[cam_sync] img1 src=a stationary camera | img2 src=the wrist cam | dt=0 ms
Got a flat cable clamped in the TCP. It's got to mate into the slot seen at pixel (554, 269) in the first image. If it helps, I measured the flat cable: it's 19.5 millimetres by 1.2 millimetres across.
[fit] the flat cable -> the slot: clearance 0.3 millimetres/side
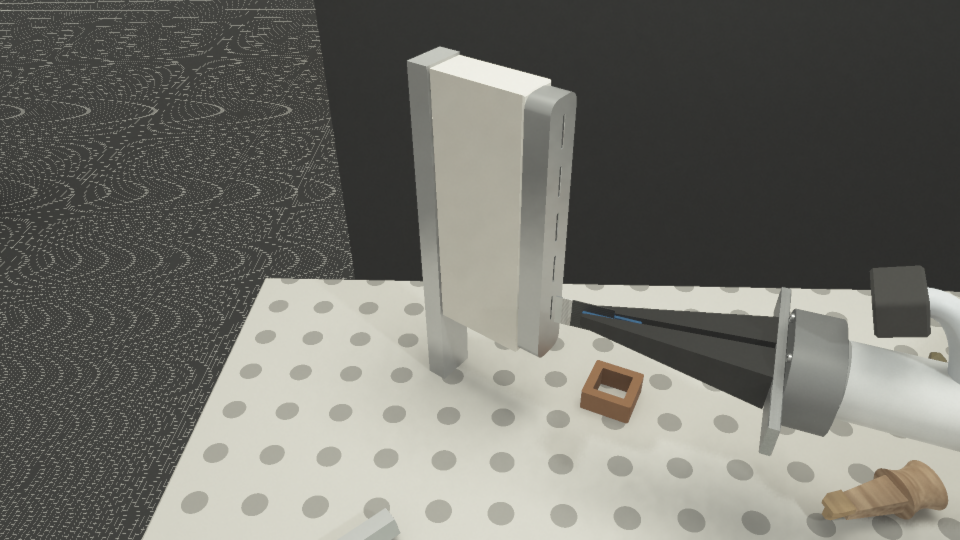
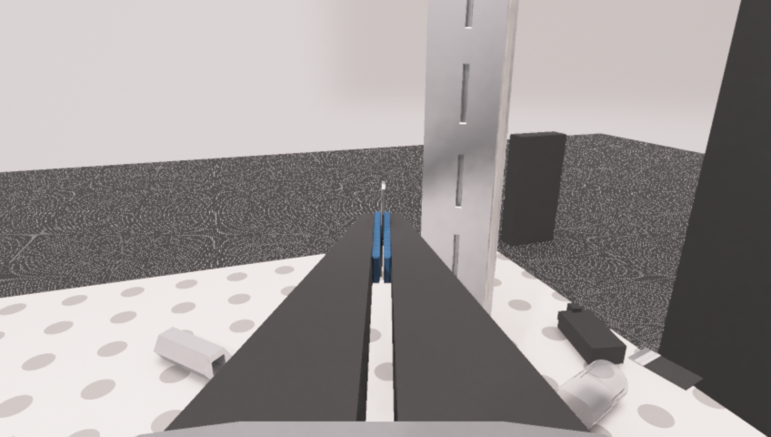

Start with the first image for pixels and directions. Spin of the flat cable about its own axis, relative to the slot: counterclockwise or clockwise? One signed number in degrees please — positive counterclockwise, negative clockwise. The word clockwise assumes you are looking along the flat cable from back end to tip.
-2
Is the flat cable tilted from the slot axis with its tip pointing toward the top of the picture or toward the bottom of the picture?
Down
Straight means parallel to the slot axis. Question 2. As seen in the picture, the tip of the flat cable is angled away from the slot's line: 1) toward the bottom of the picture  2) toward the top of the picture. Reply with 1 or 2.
1
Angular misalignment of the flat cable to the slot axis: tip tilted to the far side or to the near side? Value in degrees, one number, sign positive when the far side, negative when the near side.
-12
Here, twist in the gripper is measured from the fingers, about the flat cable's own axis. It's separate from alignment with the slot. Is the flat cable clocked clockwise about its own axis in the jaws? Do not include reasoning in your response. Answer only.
Yes
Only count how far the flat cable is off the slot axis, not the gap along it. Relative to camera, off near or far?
Near
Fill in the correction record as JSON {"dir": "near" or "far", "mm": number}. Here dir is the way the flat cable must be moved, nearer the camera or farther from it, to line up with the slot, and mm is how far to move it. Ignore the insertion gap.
{"dir": "far", "mm": 14}
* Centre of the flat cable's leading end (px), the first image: (555, 308)
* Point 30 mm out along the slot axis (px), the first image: (595, 287)
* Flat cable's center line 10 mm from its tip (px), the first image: (571, 312)
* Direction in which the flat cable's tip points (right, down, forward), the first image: [-0.92, -0.22, 0.31]
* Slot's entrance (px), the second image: (459, 181)
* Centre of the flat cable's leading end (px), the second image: (382, 207)
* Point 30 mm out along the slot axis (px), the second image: (447, 204)
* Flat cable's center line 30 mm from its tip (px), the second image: (382, 239)
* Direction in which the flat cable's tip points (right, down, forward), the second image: [0.00, -0.34, 0.94]
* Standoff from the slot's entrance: 18 mm
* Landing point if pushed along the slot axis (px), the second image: (395, 194)
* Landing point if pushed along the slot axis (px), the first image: (531, 297)
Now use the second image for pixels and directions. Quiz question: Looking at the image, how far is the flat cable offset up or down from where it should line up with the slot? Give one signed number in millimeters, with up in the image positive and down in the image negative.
-7 mm
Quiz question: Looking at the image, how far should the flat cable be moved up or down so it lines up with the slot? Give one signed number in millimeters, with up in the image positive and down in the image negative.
+7 mm
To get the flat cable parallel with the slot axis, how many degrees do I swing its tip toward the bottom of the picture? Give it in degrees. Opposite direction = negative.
0
